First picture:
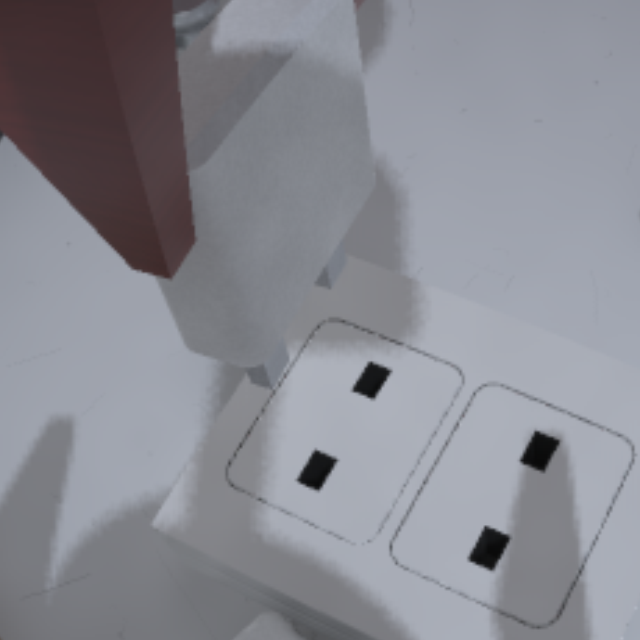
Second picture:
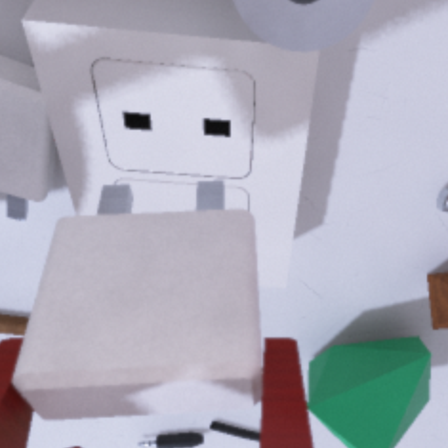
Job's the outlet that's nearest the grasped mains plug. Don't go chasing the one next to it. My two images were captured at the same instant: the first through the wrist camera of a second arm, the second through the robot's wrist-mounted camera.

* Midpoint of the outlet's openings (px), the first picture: (344, 424)
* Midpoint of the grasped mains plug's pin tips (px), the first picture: (300, 322)
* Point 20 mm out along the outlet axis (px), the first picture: (328, 372)
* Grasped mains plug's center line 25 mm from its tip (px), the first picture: (274, 221)
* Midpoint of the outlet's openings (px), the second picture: (177, 124)
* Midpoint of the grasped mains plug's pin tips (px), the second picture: (165, 188)
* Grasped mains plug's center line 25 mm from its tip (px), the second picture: (157, 263)
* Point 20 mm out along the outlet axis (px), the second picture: (168, 169)
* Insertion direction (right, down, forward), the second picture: [0.00, -0.80, 0.60]
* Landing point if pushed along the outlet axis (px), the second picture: (180, 112)
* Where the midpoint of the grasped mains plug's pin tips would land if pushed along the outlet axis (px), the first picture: (330, 412)

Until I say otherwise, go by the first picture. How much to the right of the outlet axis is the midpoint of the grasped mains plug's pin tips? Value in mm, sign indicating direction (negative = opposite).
-2

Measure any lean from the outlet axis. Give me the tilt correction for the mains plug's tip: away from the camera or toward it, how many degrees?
Away from the camera, 3°

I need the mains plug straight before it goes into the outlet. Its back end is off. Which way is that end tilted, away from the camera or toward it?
Away from the camera.

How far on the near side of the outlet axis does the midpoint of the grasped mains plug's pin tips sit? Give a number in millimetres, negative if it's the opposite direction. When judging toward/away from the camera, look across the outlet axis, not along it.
-4

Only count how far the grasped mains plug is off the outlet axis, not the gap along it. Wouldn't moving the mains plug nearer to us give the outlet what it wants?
Yes

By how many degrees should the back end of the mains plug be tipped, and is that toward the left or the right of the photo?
2°, toward the left.

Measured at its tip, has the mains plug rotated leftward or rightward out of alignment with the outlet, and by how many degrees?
Leftward, 2°

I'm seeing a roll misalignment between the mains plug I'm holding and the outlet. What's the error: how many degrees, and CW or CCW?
5° CCW
